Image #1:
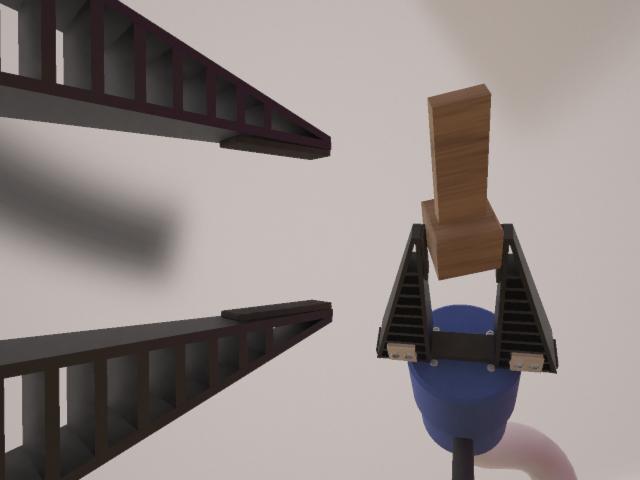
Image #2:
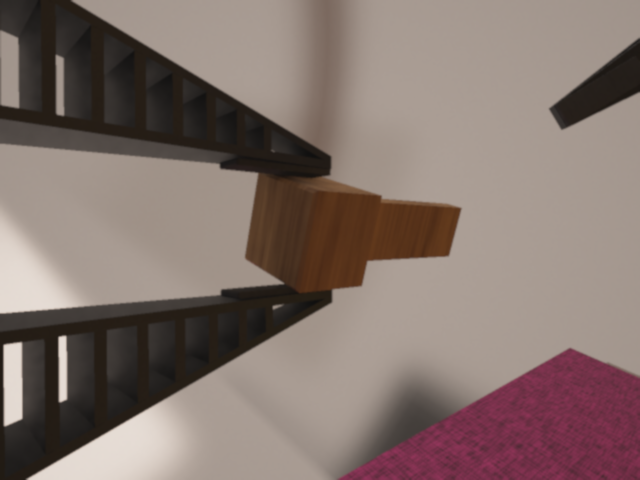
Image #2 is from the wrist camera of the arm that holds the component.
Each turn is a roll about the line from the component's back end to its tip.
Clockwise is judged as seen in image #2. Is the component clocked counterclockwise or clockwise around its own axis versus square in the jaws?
Clockwise
